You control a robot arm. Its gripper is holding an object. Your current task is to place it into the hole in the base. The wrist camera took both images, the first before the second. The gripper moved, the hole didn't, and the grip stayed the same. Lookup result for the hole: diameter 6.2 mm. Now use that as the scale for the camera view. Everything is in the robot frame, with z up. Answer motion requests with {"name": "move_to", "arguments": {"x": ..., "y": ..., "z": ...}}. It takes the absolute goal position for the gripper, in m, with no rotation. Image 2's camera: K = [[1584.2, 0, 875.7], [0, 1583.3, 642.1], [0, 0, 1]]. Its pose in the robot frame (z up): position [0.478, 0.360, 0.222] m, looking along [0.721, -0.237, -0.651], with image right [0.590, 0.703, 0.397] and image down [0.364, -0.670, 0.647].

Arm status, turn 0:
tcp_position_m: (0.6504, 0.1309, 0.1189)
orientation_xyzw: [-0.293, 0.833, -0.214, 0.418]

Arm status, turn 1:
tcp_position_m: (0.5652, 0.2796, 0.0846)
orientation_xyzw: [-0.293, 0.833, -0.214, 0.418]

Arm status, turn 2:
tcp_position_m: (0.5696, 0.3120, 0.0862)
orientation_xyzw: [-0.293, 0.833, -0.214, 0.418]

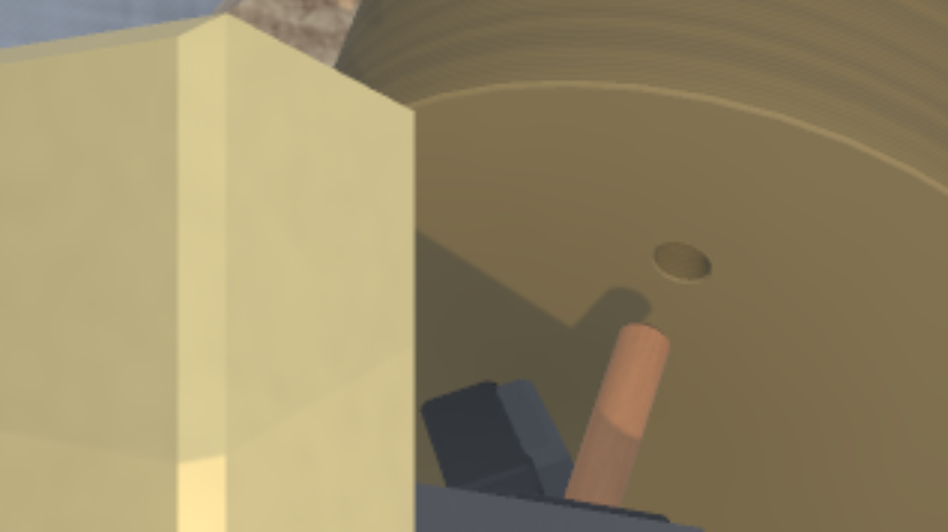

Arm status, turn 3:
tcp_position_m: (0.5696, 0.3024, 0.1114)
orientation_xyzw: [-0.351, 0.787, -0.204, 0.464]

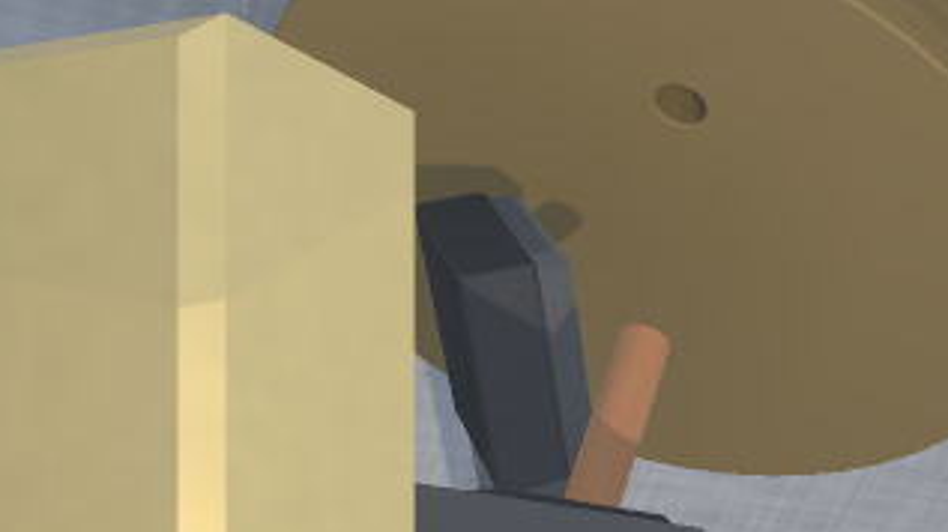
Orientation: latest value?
[-0.351, 0.787, -0.204, 0.464]
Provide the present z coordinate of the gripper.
0.1114
